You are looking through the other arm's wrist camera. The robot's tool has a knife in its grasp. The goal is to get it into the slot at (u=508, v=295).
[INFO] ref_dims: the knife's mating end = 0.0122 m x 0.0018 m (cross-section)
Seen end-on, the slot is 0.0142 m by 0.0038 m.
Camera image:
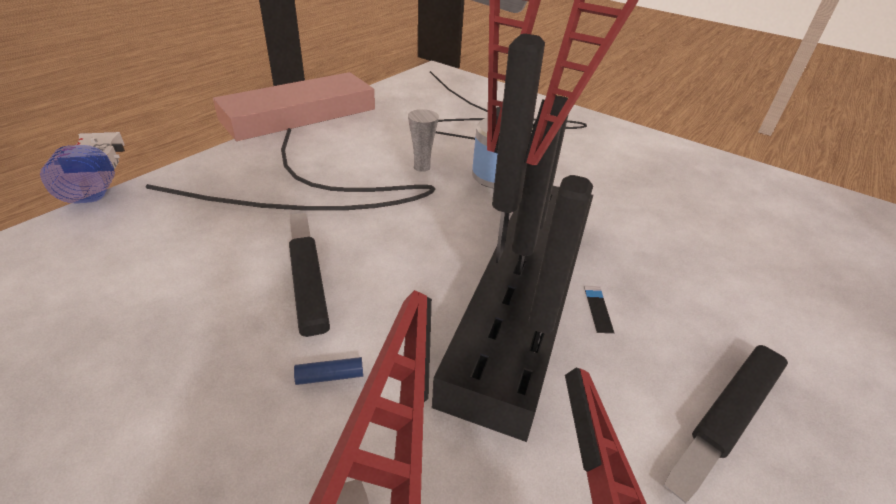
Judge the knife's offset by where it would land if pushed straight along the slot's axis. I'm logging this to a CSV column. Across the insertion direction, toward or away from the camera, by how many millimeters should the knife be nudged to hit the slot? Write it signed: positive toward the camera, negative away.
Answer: 5.2
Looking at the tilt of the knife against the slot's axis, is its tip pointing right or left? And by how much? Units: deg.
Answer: 1 degree right
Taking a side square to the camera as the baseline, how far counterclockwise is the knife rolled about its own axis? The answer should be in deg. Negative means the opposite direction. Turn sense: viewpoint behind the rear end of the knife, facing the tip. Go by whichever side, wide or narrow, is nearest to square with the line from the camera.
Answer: -12
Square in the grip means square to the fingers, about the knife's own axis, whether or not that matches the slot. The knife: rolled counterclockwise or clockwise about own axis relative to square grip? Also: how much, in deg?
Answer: 9 degrees counterclockwise
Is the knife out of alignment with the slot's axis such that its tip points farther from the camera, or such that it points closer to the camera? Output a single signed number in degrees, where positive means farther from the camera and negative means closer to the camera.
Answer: 2
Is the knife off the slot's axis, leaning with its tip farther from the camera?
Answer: yes
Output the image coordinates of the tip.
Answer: (499, 257)
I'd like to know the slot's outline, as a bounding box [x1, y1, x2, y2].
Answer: [501, 286, 515, 304]
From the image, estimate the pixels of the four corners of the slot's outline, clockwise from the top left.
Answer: (508, 286), (515, 288), (508, 304), (501, 302)
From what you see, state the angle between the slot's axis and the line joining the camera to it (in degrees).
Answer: 47
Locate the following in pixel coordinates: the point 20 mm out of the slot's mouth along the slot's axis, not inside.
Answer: (513, 268)
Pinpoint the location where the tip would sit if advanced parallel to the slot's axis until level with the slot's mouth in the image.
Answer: (495, 286)
